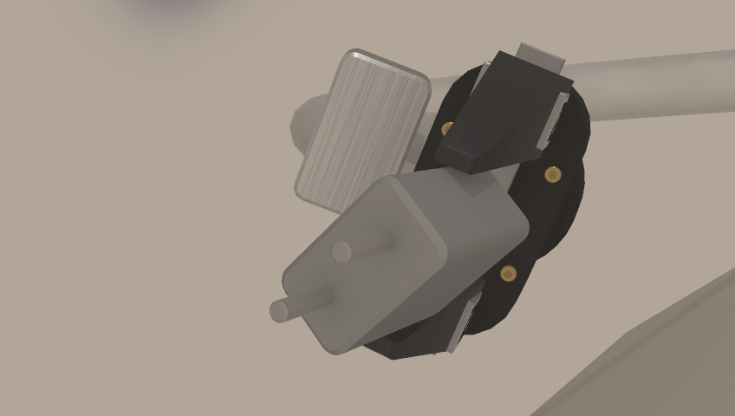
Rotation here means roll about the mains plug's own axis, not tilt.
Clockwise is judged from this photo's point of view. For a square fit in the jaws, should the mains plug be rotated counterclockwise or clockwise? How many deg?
counterclockwise, 26°
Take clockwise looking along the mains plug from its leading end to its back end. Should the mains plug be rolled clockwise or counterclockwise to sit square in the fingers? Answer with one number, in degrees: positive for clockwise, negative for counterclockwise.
-26
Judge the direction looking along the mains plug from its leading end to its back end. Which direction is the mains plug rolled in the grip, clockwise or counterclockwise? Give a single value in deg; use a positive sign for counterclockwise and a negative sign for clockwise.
-26
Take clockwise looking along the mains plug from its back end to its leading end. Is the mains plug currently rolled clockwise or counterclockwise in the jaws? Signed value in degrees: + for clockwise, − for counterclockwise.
-26
